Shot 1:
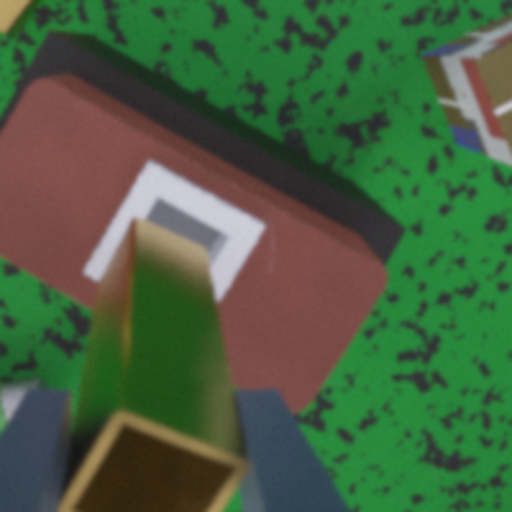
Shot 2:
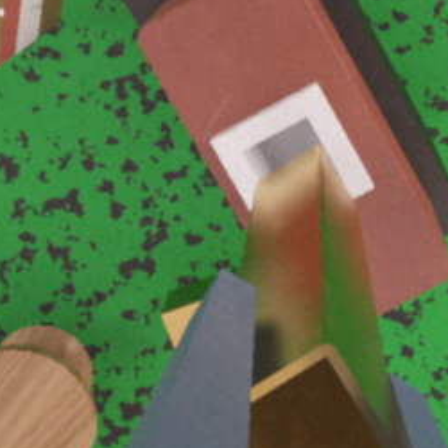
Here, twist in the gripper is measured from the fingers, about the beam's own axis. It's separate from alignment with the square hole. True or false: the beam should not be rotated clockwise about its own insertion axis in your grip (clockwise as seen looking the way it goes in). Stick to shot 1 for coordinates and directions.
True
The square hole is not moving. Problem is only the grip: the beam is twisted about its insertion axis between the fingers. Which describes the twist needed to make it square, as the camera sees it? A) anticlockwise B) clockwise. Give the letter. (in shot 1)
A
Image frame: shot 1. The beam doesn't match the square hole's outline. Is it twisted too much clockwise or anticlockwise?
anticlockwise
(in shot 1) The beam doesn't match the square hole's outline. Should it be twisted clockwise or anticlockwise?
clockwise
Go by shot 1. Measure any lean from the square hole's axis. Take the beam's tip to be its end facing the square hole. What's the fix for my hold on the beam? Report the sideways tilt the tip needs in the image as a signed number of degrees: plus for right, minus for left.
3°
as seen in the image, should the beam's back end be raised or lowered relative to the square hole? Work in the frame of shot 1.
it should be raised.
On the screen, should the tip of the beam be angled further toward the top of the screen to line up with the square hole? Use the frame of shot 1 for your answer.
No
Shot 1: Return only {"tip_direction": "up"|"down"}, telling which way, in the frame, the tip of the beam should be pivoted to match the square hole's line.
{"tip_direction": "down"}
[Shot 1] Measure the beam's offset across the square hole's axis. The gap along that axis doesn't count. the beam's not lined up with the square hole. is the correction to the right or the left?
to the right
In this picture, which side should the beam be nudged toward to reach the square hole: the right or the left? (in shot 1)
It should be nudged toward the right.
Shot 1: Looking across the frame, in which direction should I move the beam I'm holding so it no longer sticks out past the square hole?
To the right.
